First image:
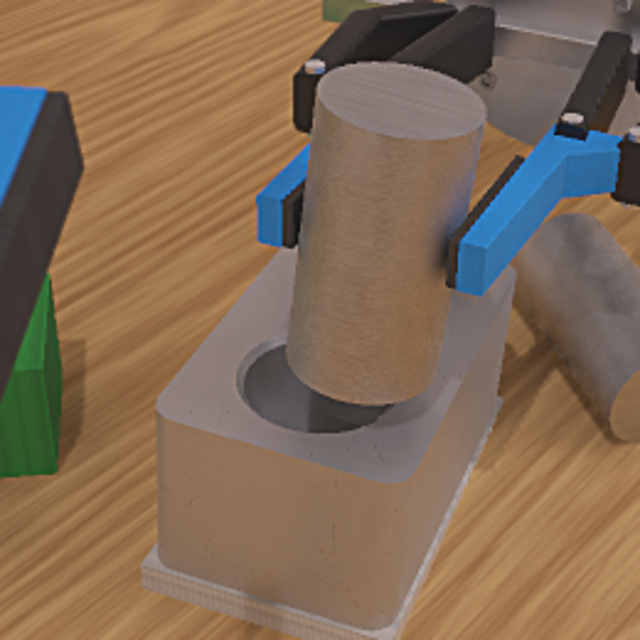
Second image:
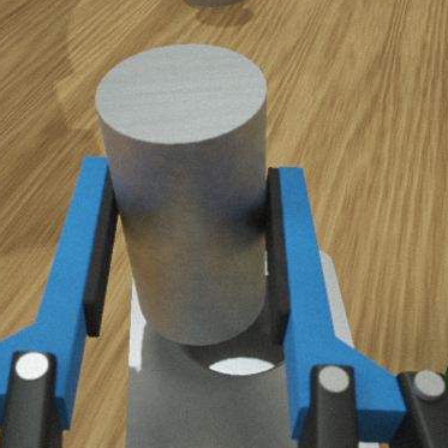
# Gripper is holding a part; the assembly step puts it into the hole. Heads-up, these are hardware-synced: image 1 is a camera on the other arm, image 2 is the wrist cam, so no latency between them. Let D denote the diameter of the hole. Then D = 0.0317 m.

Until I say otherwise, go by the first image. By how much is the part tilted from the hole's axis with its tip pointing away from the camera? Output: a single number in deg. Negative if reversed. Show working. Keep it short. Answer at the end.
Tip at (362, 357)
50 mm back along its center line: (395, 143)
If it were straight, that would be at (382, 145)
The difference has a component of 3.7 px farther from the camera
At about 2.59 px/mm, that's 3.7 / 2.59 = 1.4 mm
Its rear end leans asin(1.4 / 50) = 2° that way, so its tip points closer to the camera
So: -2
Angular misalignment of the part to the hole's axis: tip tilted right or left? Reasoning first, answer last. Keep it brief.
Tip at (362, 357)
50 mm back along its center line: (395, 143)
If it were straight, that would be at (382, 145)
The difference has a component of 13.4 px right
At about 5.38 px/mm, that's 13.4 / 5.38 = 2.5 mm
Its rear end leans asin(2.5 / 50) = 3° that way, so its tip points left
So: Left
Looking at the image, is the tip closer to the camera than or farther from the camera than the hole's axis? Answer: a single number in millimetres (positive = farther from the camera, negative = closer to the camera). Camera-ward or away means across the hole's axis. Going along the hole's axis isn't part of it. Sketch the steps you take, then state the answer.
The first image: tip at (362, 357), hole at (319, 379)
The second image: tip at (201, 292), hole at (239, 319)
Let g be the gap along the axis, d the offset away from the first image's camera, and s the offset to the right in the first image
s ≈ 8.6 mm
In the first image it looks 5.2 mm out along the axis: 0.78 g + 0.63 d - 0.01 s = 5.2
In the second image it looks 6.5 mm out along the axis: 0.63 g - 0.71 d - 0.31 s = 6.5
Solving: g = 10.0 mm, d = -4.0 mm
So: -4.0
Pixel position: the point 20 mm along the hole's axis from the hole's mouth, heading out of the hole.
(324, 303)
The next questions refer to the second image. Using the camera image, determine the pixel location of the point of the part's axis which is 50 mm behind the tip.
(184, 129)
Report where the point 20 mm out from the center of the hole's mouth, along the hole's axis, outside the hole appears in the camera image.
(240, 265)
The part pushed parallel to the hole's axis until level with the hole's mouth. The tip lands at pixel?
(202, 318)
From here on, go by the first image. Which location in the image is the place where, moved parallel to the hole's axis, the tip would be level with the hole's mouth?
(359, 394)
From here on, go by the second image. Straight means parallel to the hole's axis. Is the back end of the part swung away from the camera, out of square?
No
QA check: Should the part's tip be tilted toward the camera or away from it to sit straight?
The tip should be tilted 3° toward the camera.
